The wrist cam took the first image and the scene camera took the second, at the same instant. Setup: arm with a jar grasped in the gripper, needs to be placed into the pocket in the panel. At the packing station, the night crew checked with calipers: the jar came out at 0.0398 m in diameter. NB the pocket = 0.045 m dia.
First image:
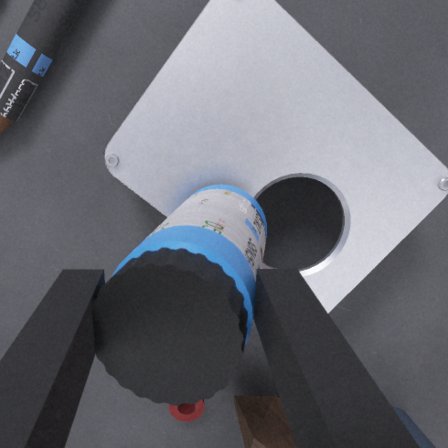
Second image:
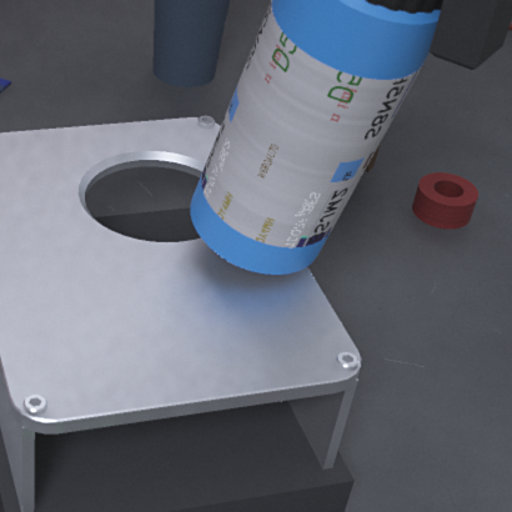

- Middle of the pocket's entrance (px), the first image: (296, 227)
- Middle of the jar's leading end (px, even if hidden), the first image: (221, 228)
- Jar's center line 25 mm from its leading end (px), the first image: (212, 245)
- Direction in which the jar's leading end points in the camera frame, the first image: [0.22, -0.34, 0.91]
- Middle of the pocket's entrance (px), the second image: (158, 194)
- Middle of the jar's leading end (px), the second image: (253, 228)
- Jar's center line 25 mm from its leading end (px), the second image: (284, 163)
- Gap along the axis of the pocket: 4 mm
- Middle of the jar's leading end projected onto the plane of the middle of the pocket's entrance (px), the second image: (251, 240)
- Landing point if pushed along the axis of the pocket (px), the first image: (220, 226)

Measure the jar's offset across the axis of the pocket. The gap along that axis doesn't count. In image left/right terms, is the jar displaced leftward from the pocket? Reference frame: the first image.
Yes

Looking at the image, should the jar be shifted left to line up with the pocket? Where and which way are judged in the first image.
No

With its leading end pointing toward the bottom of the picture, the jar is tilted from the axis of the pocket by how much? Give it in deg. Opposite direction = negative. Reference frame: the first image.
-0.2

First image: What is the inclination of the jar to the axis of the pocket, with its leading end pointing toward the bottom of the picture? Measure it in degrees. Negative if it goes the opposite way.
-0.2

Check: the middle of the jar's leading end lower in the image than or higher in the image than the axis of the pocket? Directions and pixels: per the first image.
Higher

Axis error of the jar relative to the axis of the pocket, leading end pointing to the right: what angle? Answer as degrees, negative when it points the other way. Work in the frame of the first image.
13.1

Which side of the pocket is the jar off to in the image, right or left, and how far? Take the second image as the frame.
Right, 30 mm
